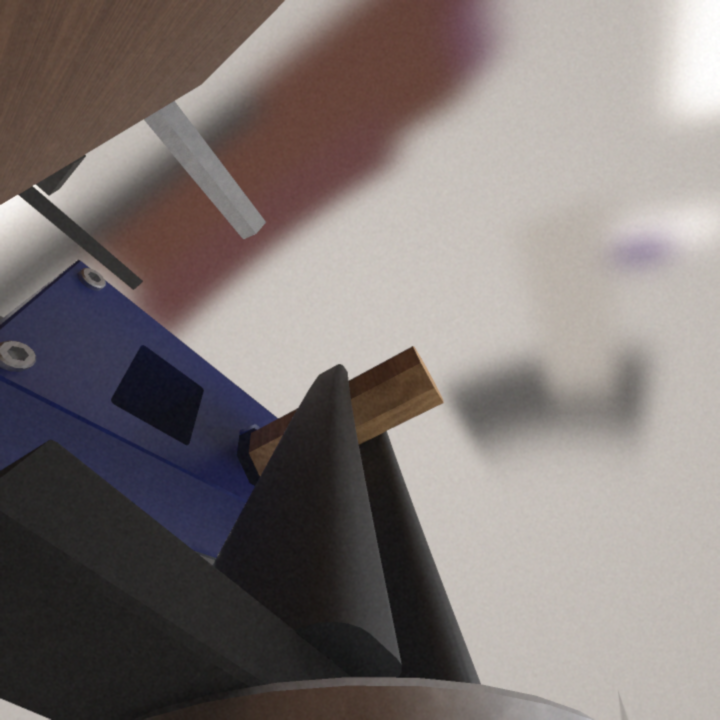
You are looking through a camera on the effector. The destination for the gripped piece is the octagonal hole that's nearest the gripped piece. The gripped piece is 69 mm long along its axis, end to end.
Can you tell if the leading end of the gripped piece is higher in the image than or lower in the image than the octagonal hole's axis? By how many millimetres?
0.3 mm lower
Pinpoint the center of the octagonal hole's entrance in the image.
(262, 457)
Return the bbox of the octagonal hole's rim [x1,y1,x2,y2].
[239, 427, 282, 490]
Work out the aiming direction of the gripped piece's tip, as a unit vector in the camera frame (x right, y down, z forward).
[-0.86, 0.47, 0.20]
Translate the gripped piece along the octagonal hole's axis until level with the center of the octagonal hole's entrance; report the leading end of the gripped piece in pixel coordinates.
(263, 458)
